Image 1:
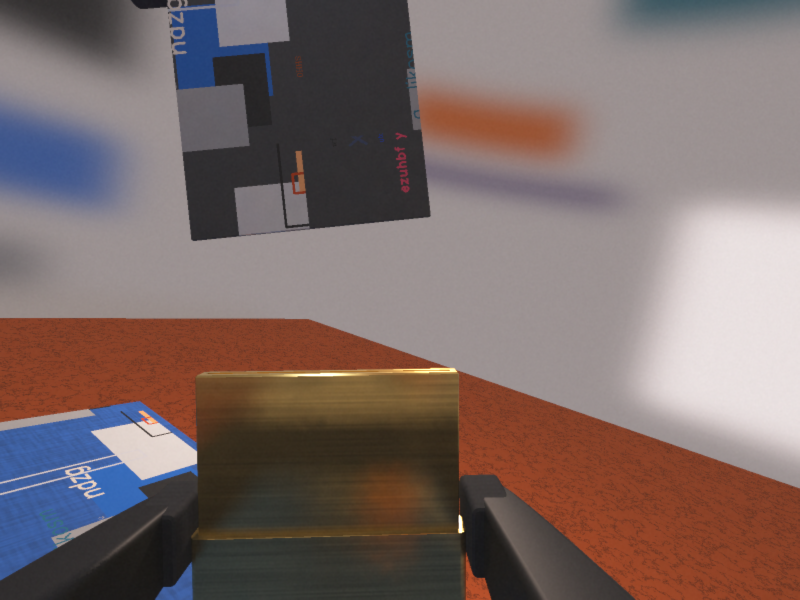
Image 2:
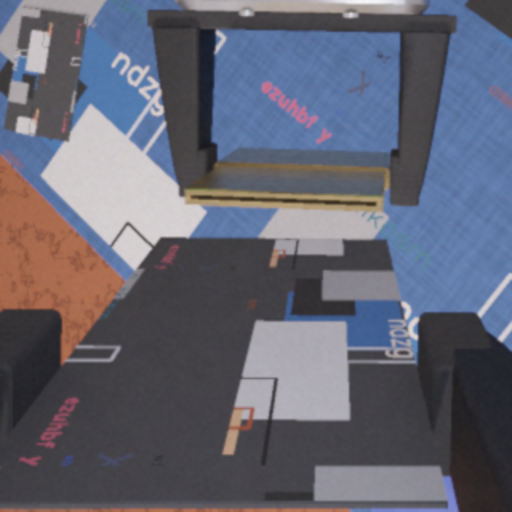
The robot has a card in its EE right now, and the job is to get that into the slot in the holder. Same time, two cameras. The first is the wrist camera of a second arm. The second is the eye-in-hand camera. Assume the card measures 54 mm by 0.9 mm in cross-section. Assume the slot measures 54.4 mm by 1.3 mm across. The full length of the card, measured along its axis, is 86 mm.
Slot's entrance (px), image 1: [329, 371]
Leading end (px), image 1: [312, 228]
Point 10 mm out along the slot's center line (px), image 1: [328, 327]
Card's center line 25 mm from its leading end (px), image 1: [301, 119]
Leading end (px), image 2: [274, 239]
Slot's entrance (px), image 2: [282, 200]
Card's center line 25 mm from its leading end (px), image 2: [263, 282]
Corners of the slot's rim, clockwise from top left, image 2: [193, 194], [373, 201], [373, 206], [193, 199]
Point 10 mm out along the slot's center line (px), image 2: [276, 209]
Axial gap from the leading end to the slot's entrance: 32 mm
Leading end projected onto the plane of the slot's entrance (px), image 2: [295, 206]
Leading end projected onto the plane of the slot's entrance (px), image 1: [314, 370]
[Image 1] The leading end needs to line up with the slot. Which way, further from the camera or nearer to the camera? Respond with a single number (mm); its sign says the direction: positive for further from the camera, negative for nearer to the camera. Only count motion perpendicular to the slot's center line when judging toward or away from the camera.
-2
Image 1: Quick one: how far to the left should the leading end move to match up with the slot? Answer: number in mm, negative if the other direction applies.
-3
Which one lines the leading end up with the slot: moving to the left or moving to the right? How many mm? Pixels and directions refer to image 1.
3 mm right
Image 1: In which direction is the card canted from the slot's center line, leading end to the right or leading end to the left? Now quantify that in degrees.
5° right
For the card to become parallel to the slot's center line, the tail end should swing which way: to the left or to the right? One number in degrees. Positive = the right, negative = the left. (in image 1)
5
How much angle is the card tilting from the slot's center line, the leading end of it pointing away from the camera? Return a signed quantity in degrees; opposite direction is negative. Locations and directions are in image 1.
-3
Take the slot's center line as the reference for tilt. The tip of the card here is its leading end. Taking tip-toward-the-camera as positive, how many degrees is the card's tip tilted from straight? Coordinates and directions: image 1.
3 degrees
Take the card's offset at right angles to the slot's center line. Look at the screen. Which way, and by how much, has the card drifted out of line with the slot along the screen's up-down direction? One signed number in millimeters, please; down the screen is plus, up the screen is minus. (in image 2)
+2 mm
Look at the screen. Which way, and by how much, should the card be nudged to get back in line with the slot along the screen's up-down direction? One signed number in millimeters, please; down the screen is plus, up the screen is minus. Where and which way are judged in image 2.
-2 mm
